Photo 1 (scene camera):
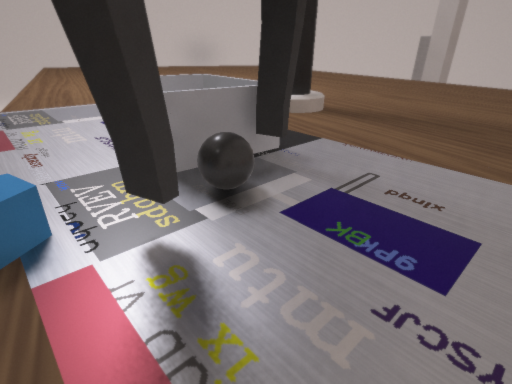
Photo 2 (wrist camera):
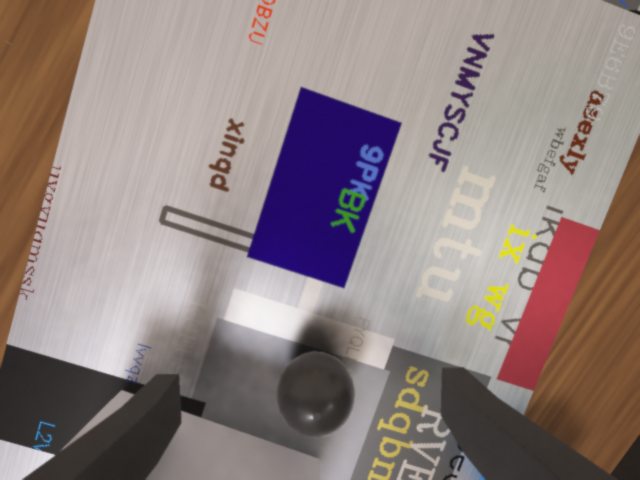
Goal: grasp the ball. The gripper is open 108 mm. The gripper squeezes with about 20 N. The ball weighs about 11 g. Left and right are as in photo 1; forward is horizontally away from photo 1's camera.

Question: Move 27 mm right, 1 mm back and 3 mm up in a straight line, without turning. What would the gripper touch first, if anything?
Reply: Nothing
